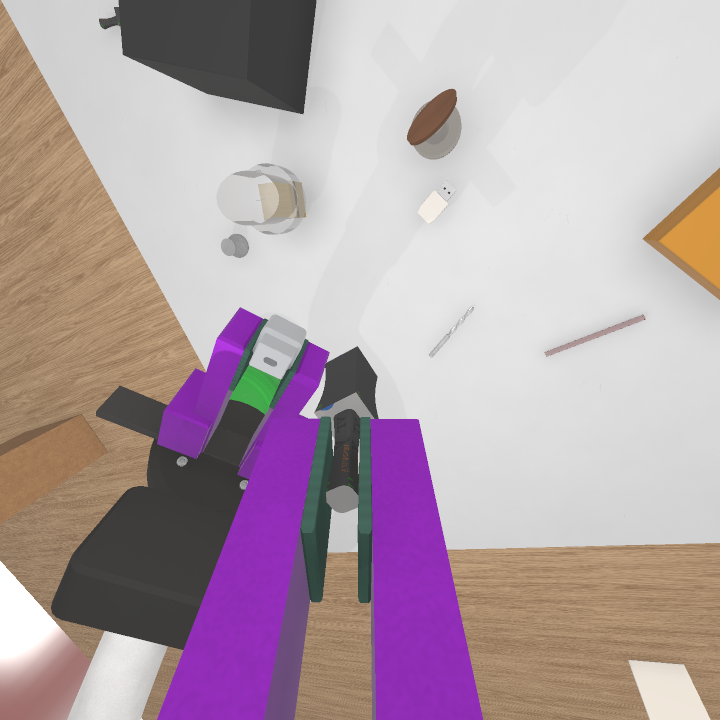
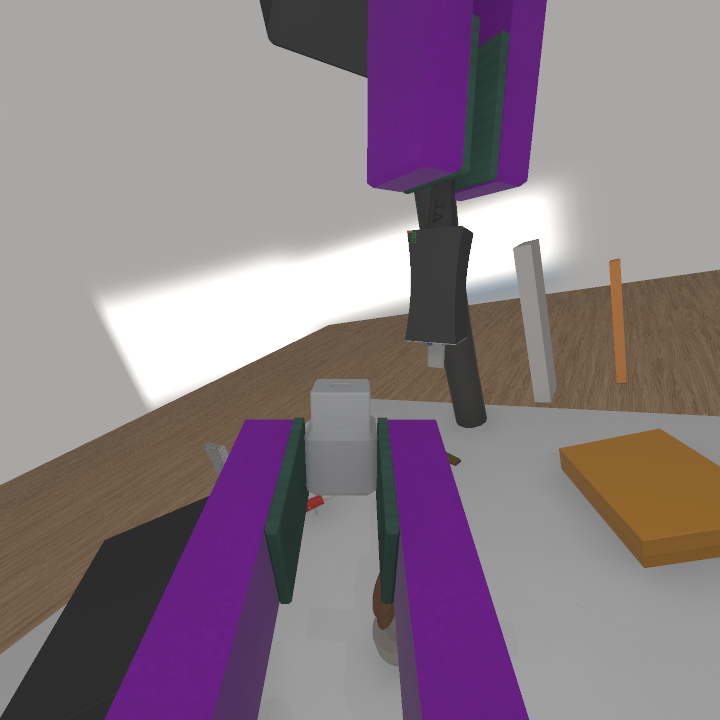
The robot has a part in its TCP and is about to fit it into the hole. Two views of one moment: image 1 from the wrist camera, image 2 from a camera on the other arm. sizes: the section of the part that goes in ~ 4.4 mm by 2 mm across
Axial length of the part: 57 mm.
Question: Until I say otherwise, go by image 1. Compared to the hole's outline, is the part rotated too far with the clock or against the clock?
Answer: with
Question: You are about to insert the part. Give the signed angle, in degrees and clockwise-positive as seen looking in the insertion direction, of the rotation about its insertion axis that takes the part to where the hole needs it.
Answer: -29°
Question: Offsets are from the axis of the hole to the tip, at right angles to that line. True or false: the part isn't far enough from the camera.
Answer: True
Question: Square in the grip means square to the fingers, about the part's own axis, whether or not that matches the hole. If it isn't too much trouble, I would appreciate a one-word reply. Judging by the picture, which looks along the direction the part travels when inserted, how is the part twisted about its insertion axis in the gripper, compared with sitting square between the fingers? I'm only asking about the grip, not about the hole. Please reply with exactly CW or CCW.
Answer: CCW
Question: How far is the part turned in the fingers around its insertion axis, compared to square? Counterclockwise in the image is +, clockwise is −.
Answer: 31°
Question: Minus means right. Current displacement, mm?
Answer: -26 mm
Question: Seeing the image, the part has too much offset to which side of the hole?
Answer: The right
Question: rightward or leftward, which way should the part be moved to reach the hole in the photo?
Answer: leftward
